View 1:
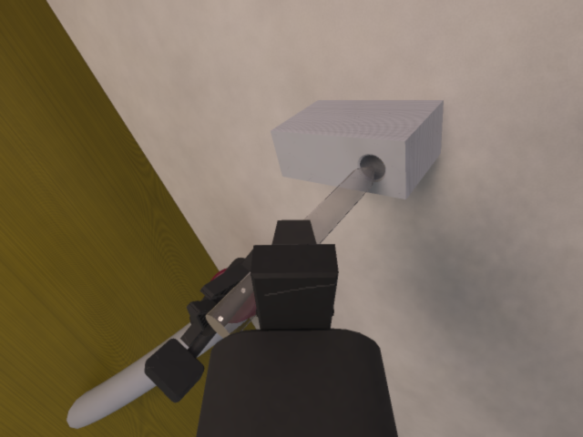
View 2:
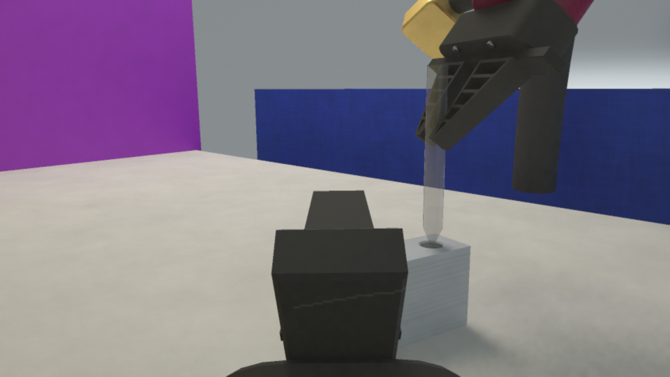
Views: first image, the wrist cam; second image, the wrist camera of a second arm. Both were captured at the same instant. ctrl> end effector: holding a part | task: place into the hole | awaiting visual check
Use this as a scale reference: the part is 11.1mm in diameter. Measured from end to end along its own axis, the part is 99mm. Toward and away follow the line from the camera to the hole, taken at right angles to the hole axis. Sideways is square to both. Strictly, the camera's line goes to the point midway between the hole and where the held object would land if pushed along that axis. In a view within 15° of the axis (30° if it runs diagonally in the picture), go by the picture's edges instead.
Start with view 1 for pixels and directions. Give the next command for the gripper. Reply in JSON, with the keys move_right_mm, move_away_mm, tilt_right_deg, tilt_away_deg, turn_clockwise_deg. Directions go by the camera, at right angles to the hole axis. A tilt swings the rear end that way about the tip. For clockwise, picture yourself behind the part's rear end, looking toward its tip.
{"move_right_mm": -0.3, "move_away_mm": 0.2, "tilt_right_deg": 0, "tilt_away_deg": 0, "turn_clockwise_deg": 0}
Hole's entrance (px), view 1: (371, 168)
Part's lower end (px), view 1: (372, 168)
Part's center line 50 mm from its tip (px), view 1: (312, 231)
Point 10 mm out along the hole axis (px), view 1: (361, 178)
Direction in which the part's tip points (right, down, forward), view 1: [0.60, -0.57, 0.57]
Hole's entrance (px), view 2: (431, 244)
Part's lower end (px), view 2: (432, 244)
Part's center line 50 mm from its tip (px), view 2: (434, 156)
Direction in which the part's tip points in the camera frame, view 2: [0.01, 0.98, 0.20]
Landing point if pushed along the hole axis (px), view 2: (432, 244)
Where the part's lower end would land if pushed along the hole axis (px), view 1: (372, 168)
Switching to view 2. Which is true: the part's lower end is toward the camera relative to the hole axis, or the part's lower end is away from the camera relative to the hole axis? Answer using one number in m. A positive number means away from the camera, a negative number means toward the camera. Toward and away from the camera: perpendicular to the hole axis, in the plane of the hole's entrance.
0.000
